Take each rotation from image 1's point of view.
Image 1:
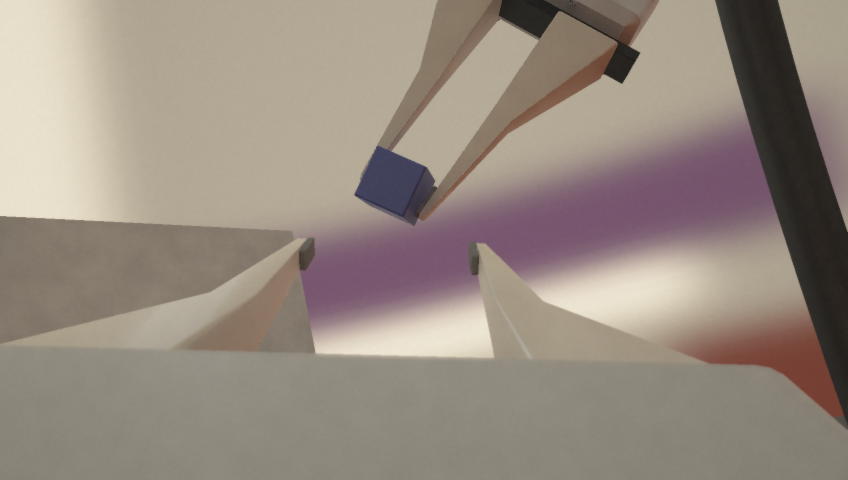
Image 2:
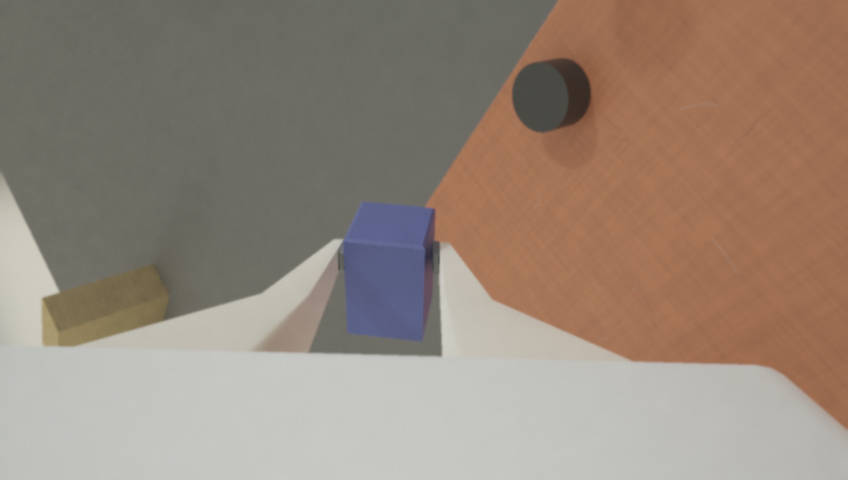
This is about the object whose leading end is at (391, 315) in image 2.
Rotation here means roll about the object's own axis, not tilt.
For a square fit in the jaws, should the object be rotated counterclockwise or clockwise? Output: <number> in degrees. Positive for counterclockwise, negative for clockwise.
-7
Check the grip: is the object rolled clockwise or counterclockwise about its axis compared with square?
counterclockwise
